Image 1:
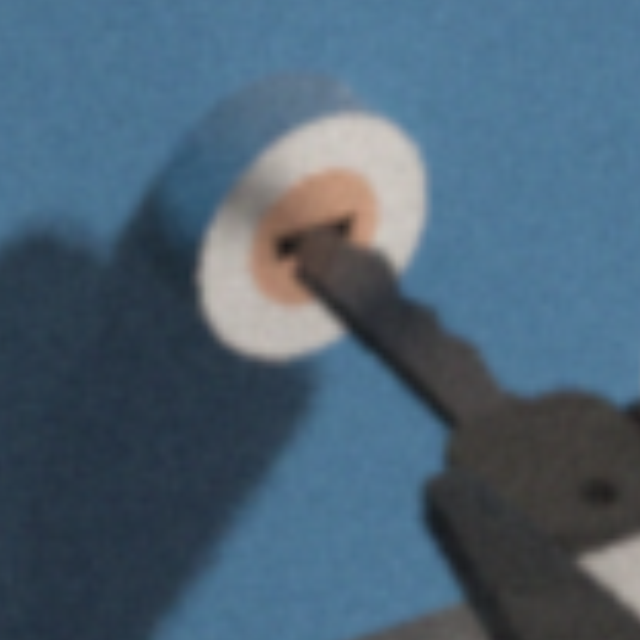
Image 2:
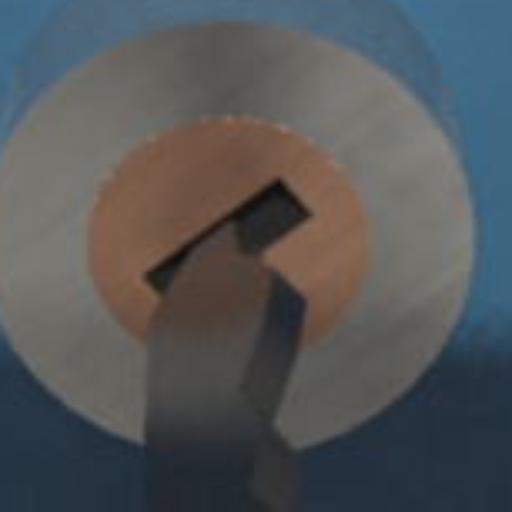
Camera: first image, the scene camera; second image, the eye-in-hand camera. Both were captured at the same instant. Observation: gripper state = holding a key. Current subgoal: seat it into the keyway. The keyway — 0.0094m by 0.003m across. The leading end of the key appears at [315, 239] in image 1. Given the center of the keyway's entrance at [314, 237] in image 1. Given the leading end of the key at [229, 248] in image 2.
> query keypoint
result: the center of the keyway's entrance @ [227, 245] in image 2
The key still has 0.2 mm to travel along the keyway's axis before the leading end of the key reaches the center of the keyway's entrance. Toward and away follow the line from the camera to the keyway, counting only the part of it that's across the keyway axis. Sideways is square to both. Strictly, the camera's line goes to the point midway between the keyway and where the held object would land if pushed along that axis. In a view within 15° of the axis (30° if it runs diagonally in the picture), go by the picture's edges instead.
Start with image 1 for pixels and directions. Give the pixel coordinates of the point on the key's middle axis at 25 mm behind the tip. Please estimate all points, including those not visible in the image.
[459, 377]

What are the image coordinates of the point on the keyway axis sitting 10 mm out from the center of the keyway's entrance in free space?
[371, 287]

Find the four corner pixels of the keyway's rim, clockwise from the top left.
[274, 237], [355, 212], [353, 238], [273, 263]

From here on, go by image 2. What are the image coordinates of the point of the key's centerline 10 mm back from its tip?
[232, 379]

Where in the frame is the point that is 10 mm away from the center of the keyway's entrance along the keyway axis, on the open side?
[226, 368]

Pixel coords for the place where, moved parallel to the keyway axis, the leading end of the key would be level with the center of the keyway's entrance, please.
[229, 246]

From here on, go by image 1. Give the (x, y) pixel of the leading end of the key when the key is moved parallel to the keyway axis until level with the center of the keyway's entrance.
[314, 238]

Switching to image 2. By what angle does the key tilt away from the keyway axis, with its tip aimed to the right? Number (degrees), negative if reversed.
-1

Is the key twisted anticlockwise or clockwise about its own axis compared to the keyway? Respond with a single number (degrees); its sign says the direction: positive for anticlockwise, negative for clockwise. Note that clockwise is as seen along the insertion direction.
+2

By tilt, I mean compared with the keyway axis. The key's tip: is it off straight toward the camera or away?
Toward, by 2°.
